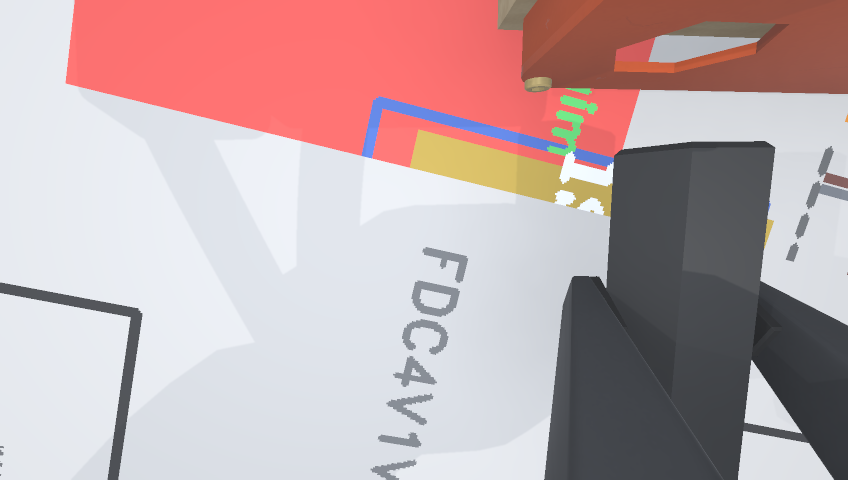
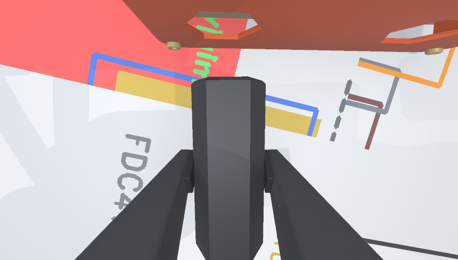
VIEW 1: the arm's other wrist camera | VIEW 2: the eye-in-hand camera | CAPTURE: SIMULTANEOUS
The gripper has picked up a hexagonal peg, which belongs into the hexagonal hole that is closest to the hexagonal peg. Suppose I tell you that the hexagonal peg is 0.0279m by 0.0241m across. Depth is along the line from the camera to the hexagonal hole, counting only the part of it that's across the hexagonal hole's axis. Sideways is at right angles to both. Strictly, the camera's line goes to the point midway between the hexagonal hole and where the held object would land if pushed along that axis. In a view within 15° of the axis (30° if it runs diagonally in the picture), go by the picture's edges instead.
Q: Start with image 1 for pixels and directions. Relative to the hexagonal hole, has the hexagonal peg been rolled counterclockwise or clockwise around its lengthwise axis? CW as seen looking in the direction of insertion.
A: counterclockwise
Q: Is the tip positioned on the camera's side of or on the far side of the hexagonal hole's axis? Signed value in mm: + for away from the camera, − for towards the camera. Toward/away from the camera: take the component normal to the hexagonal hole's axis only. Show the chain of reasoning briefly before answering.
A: Image 1: tip at x=683, y=149, hexagonal hole at x=687, y=51
Image 2: tip at x=228, y=80, hexagonal hole at x=222, y=28
Let g be the gap along the axis, d the offset away from image 1's camera, and s the offset to the right in image 1
s ≈ 0.9 mm
In image 1 it looks 17.9 mm out along the axis: 0.96 g + 0.28 d = 17.9
In image 2 it looks 2.1 mm across the axis (right is positive): 0.59 d + 0.8 s = 2.1
Solving: g = 18.0 mm, d = 2.3 mm
So: 2.3
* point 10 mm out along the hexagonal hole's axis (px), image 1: x=682, y=106
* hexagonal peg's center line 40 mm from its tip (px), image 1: x=668, y=339
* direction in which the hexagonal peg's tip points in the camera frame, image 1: [-0.01, -0.99, -0.13]
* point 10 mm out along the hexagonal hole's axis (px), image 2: x=222, y=57
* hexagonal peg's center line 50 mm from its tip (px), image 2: x=229, y=207
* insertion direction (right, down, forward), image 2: [0.00, -0.99, -0.14]
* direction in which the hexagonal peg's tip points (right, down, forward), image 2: [-0.01, -0.99, -0.13]
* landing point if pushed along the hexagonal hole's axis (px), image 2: x=228, y=29
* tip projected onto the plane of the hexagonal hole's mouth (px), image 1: x=692, y=54
